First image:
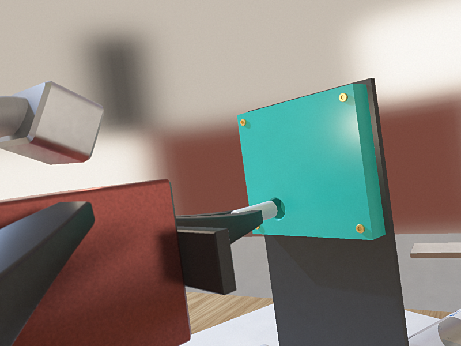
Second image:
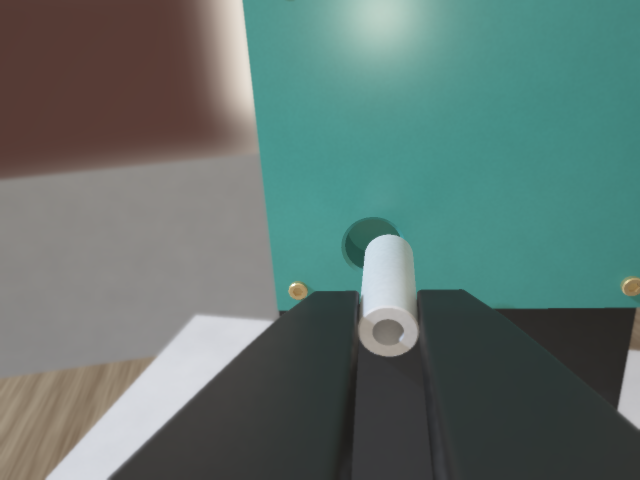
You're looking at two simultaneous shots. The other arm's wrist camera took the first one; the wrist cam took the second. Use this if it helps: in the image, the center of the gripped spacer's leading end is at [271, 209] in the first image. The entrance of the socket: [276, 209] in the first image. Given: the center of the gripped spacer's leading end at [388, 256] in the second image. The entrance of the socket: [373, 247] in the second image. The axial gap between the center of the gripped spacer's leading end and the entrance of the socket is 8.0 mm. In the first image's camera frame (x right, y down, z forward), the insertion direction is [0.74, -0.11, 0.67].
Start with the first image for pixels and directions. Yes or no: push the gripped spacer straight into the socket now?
No. Swing the gripped spacer's rear end 2° toward the top of the picture, pivoting on its tip. Shift the gripped spacer 3.5 mm to the far side. Then push it straight in.
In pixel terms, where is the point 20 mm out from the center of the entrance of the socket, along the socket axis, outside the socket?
[252, 215]
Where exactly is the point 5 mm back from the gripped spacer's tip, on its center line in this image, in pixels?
[264, 211]
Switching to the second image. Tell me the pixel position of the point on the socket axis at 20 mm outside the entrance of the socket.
[371, 289]
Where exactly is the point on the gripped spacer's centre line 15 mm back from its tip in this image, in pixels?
[388, 293]
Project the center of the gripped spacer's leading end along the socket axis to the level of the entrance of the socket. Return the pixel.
[388, 241]
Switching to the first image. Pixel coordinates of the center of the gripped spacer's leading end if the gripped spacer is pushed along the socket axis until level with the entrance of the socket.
[280, 206]
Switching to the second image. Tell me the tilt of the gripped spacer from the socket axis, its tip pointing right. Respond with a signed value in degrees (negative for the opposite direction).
1
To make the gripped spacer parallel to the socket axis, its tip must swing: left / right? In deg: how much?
1° left
